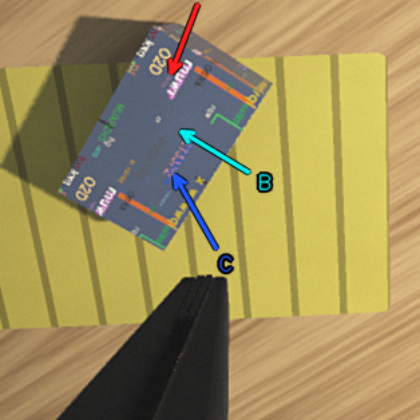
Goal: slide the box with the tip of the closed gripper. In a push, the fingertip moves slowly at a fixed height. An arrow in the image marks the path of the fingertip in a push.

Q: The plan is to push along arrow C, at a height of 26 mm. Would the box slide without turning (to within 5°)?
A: No.

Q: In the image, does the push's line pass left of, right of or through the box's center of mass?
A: Left of it

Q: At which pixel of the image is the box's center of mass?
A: (172, 134)

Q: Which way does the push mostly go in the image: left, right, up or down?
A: up
